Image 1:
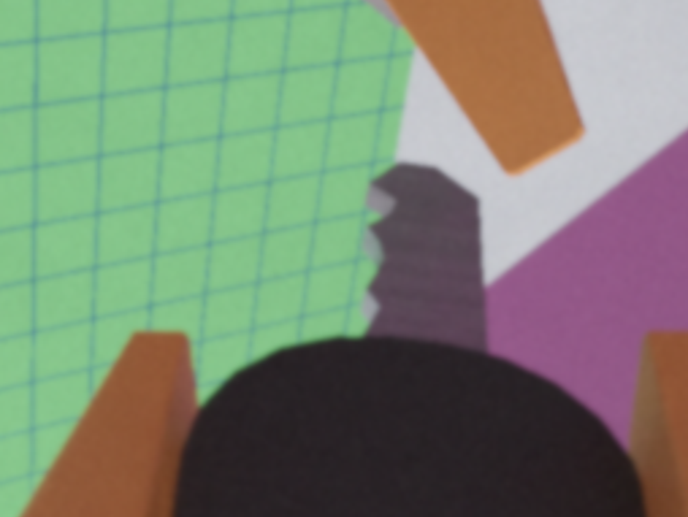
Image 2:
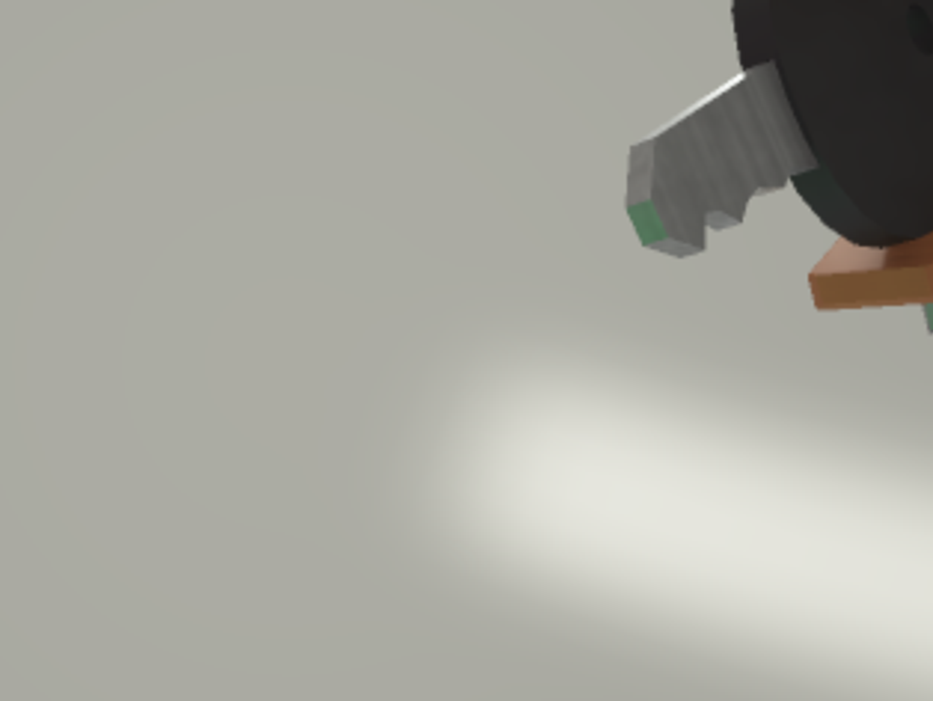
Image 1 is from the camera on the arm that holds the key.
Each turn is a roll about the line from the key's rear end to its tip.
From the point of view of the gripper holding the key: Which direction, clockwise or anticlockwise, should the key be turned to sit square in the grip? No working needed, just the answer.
Anticlockwise

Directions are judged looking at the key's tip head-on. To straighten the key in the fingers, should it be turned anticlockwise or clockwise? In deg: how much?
10° clockwise
